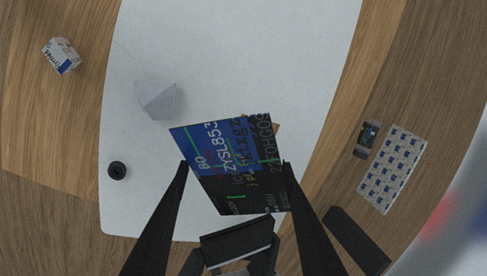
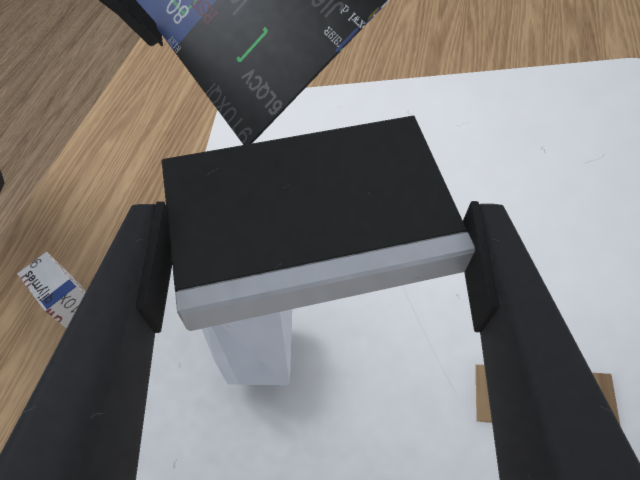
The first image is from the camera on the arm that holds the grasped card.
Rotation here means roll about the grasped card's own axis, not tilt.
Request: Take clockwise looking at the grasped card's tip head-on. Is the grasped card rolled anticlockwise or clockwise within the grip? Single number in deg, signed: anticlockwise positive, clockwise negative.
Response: 7

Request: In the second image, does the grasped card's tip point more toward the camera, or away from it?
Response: Toward

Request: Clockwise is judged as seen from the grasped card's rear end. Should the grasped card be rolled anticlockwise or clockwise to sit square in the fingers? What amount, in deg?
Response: Anticlockwise, 7°

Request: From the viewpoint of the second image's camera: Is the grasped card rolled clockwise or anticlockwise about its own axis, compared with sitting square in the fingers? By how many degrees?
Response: Anticlockwise, 7°
